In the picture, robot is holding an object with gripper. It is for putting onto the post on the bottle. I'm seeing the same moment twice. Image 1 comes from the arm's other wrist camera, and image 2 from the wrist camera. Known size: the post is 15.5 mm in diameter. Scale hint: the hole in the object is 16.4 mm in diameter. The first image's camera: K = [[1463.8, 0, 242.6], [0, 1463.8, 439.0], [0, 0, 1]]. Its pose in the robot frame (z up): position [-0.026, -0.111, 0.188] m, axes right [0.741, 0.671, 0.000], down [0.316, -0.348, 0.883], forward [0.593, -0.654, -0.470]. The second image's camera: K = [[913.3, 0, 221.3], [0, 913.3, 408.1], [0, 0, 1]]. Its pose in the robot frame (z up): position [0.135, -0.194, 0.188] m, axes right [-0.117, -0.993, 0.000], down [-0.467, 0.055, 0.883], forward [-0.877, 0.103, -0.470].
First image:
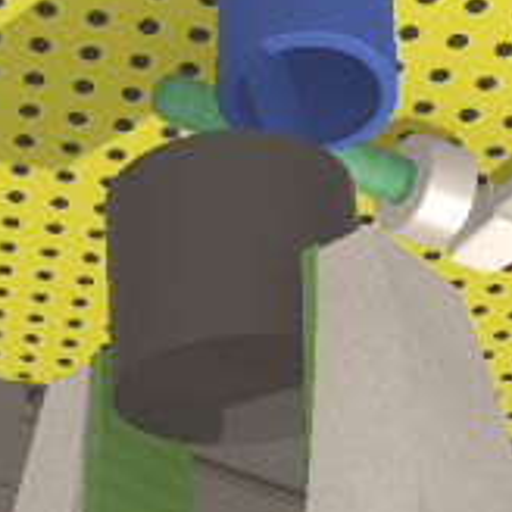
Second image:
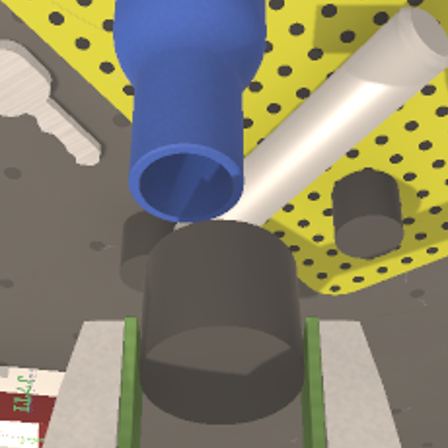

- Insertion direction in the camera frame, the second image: [0.00, -0.88, 0.47]
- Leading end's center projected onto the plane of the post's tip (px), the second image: (220, 209)
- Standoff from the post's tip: 10.9 mm
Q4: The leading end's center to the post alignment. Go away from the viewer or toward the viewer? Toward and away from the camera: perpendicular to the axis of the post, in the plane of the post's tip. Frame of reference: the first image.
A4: Away
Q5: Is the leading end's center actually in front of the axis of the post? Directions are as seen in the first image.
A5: Yes
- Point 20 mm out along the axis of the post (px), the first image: (312, 296)
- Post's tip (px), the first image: (307, 99)
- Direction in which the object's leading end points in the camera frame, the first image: [-0.07, -0.92, 0.38]
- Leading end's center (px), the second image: (220, 274)
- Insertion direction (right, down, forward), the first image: [0.00, -0.88, 0.47]
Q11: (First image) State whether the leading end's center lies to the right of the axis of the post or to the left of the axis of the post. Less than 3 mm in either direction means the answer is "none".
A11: Left
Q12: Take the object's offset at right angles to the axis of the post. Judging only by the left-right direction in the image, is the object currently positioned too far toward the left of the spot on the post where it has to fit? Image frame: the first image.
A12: Yes
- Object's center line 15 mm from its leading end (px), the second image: (221, 363)
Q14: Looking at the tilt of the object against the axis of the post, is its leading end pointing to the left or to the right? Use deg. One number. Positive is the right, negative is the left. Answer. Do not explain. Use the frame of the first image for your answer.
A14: -4
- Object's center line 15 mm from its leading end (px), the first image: (242, 366)
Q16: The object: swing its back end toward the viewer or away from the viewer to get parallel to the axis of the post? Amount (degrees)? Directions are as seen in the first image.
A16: Toward, 5 deg
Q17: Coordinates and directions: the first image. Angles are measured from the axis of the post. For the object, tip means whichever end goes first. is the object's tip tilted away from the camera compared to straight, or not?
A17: no
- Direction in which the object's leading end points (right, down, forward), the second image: [-0.01, -0.82, 0.57]
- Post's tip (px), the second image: (186, 187)
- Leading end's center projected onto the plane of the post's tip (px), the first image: (230, 95)
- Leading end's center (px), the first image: (229, 199)
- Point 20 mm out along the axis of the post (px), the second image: (183, 311)
